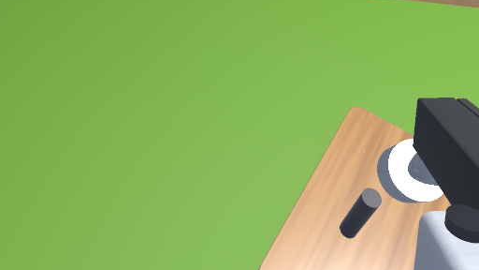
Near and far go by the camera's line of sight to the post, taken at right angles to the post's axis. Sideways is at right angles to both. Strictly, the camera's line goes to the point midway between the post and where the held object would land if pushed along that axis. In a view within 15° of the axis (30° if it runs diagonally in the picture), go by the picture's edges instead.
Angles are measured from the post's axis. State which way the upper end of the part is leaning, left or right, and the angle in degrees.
Right, 11 degrees
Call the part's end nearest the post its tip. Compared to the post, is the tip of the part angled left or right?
Left.
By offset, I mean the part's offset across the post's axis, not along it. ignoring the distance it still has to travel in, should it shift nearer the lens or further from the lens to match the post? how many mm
further from the lens, 4 mm
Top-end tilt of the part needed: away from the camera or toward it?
The top end needs tilting 18° away from the camera.
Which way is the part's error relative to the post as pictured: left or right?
Right
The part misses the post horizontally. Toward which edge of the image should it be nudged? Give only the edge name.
left
